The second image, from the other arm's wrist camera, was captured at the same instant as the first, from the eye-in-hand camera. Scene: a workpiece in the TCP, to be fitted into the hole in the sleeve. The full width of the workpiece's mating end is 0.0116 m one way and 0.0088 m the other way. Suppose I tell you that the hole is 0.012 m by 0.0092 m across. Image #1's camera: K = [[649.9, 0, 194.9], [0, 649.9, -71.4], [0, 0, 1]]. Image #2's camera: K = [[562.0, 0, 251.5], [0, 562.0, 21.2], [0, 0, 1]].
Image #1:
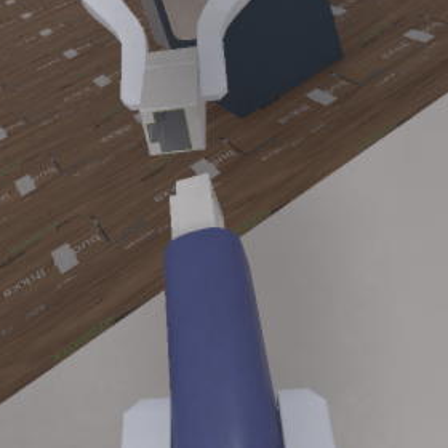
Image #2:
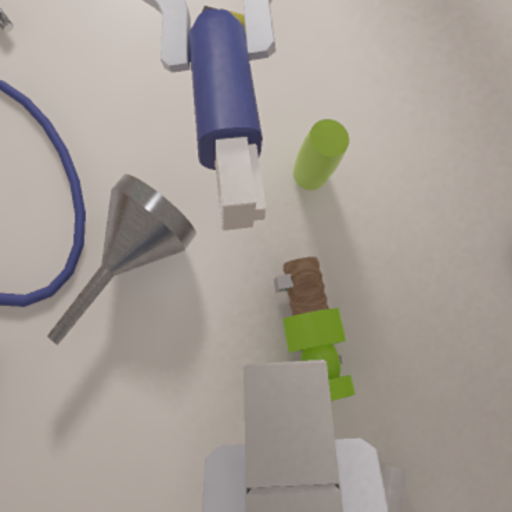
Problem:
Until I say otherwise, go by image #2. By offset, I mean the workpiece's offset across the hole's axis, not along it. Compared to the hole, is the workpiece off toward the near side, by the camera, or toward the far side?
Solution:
Toward the near side, 5 mm.
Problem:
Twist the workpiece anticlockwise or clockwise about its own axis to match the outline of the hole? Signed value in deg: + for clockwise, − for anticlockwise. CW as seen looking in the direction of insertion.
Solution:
6
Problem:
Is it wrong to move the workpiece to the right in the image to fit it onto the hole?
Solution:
No
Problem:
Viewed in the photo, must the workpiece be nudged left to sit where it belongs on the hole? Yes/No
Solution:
No
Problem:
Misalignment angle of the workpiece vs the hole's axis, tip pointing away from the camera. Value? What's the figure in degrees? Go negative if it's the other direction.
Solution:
0
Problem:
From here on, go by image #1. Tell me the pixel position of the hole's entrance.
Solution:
(172, 130)
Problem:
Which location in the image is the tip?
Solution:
(199, 197)
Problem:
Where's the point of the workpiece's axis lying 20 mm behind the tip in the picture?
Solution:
(210, 287)
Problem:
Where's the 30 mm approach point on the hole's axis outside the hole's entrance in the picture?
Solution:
(166, 236)
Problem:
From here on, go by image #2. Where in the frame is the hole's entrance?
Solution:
(285, 370)
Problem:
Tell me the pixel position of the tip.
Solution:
(238, 217)
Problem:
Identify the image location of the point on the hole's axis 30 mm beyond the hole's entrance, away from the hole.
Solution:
(274, 207)
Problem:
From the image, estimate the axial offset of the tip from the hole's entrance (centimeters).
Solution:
2.6
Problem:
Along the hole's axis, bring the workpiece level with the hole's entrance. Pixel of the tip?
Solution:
(241, 366)
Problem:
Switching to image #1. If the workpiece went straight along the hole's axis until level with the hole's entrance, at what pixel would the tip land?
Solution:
(199, 110)
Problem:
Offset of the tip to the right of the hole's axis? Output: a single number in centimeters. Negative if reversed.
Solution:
0.6
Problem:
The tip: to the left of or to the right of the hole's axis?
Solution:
Right
